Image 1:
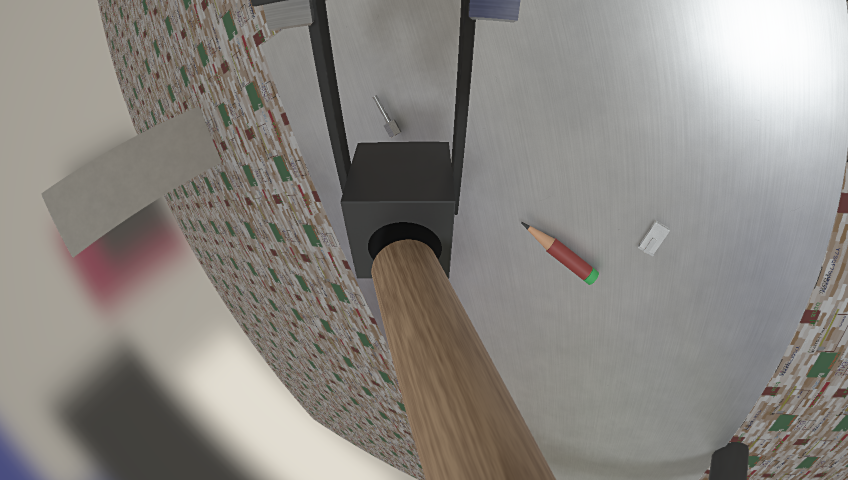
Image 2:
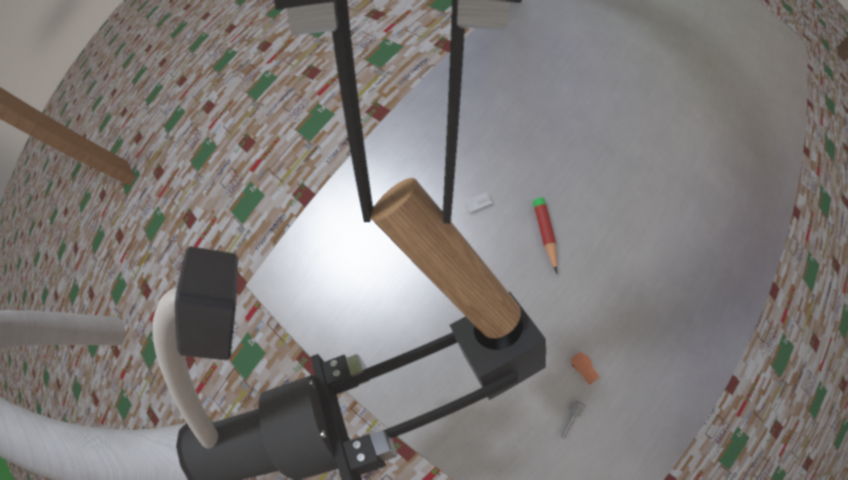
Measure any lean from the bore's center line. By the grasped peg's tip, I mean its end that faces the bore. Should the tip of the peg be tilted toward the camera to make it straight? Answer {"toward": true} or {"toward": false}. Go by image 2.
{"toward": false}
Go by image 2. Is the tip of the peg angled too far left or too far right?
Too far right
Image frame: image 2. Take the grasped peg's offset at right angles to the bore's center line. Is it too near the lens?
No
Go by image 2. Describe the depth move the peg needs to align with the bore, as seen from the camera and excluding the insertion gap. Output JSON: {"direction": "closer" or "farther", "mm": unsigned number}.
{"direction": "closer", "mm": 1}
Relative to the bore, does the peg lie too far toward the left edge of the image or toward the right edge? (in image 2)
It lies too far toward the right edge.
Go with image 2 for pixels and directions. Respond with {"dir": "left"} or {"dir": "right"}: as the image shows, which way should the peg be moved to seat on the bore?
{"dir": "left"}
